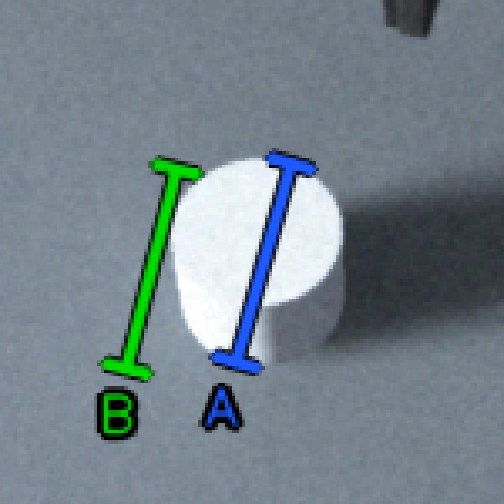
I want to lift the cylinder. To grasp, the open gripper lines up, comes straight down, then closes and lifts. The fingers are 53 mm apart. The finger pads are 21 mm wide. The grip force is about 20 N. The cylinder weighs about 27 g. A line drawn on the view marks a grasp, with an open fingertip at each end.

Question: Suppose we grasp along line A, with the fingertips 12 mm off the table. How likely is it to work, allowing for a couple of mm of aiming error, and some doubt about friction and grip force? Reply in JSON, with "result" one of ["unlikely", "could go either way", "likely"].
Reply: {"result": "likely"}
